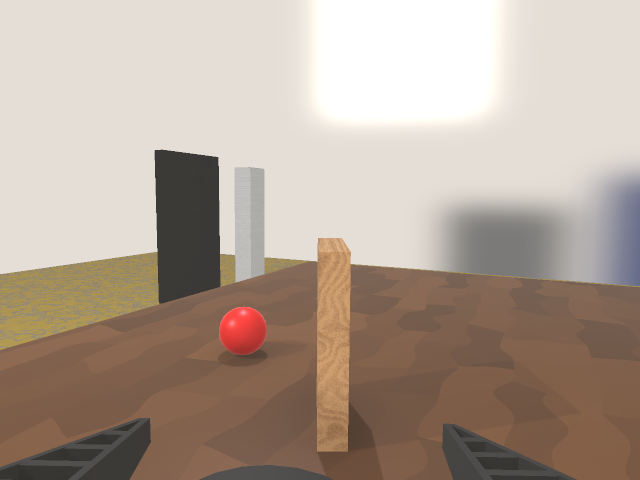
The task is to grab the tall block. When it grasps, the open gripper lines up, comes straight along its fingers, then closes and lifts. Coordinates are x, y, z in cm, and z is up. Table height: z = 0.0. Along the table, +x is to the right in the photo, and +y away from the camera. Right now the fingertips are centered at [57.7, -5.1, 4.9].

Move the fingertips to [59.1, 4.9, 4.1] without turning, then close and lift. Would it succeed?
Yes

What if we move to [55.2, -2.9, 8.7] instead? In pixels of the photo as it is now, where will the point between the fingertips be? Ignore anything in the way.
[229, 297]

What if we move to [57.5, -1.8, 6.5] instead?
[295, 346]
